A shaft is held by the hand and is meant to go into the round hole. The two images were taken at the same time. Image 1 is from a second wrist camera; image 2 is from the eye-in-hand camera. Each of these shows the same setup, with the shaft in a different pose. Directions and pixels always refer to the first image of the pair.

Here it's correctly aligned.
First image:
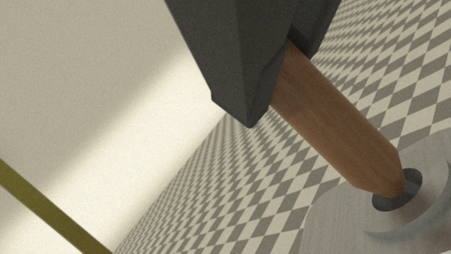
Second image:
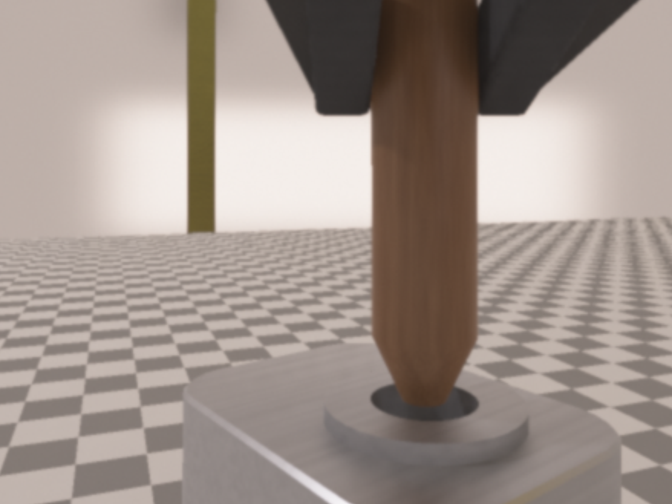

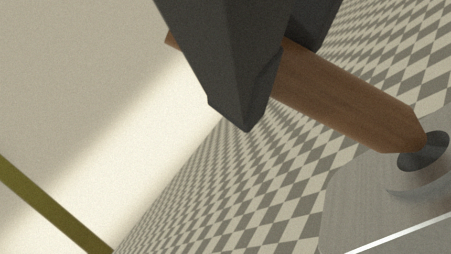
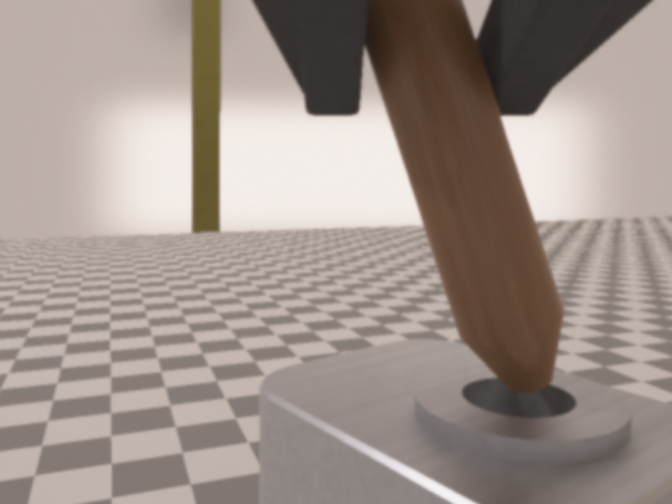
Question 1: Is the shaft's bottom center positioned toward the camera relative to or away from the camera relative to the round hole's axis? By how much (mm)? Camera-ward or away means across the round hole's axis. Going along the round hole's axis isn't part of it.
Away, 3 mm
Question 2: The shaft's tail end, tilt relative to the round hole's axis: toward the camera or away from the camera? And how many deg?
Toward, 11 degrees
